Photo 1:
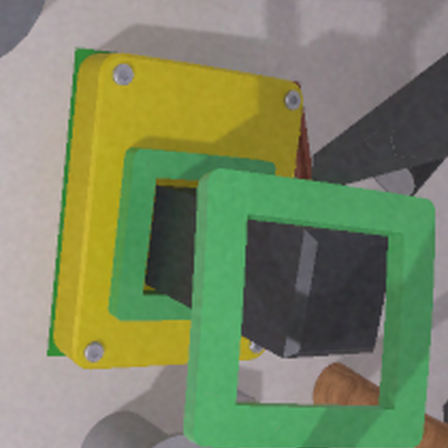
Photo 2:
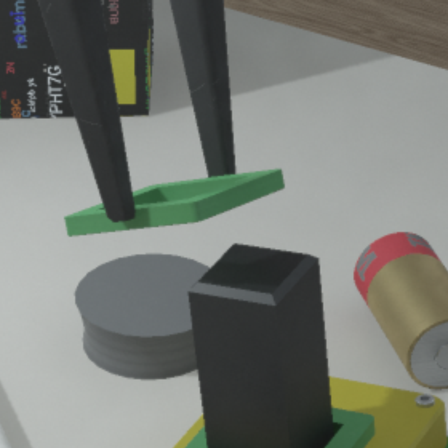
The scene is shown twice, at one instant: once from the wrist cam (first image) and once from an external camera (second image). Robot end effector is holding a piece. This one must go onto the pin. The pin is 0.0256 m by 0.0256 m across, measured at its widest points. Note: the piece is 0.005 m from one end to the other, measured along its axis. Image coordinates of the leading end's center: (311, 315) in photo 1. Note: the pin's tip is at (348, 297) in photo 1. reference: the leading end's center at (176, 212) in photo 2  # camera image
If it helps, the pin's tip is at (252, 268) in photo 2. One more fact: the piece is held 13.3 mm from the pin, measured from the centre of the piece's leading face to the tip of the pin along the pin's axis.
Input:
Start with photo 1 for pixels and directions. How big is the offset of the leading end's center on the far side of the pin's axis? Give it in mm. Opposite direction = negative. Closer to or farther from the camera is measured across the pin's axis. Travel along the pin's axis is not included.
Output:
-20.8

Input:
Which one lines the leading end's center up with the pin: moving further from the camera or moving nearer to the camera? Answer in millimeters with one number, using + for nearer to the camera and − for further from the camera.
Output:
-20.8

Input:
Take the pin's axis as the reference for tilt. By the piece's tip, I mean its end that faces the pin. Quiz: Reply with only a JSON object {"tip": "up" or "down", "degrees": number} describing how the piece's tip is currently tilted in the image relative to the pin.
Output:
{"tip": "down", "degrees": 11}

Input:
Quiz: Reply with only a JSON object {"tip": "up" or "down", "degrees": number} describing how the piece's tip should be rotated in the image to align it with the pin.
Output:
{"tip": "up", "degrees": 11}

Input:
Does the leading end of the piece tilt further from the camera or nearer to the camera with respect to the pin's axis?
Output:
Further

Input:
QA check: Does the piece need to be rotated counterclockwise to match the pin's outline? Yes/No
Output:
Yes

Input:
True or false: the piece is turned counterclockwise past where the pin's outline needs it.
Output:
False
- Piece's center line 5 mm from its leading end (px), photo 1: (325, 315)
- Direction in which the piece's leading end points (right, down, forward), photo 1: [-0.14, -0.02, 0.99]
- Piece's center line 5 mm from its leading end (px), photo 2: (172, 194)
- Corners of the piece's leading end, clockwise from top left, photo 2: (64, 237), (155, 203), (288, 187), (199, 222)
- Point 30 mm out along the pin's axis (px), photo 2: (242, 167)
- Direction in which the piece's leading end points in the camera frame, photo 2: [0.22, 0.96, 0.18]
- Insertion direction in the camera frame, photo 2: [0.20, 0.83, 0.53]
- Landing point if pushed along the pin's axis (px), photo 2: (181, 255)
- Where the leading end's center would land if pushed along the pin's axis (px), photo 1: (265, 294)
